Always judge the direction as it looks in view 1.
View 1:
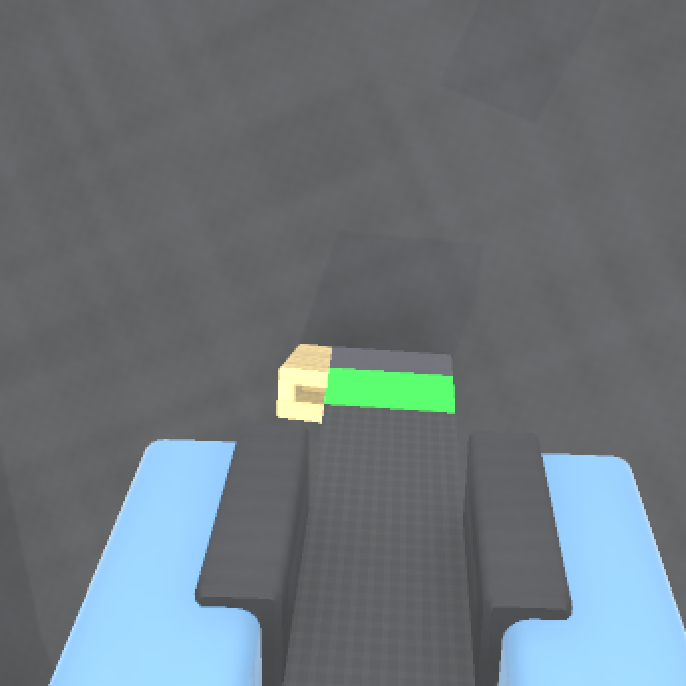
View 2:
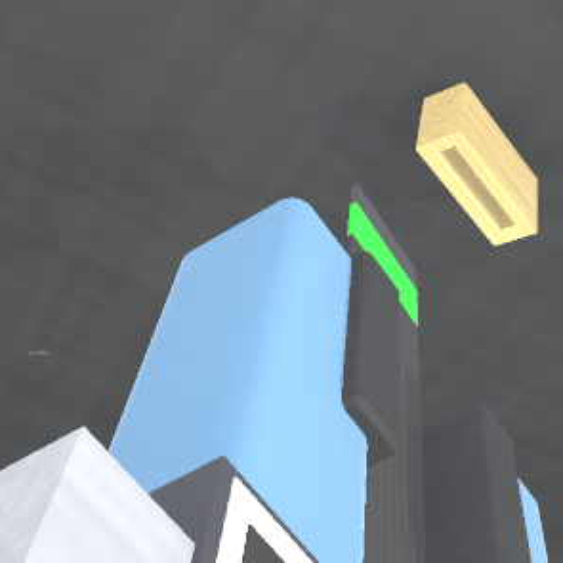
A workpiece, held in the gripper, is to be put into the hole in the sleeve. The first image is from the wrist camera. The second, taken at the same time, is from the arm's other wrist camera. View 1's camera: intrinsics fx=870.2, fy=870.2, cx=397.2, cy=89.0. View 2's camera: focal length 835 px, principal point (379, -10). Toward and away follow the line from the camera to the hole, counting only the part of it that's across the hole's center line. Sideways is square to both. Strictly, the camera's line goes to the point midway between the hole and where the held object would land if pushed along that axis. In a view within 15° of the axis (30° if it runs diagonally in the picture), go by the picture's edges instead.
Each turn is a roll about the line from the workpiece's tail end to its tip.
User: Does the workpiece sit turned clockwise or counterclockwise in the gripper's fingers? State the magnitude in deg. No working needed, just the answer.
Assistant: Clockwise, 2°
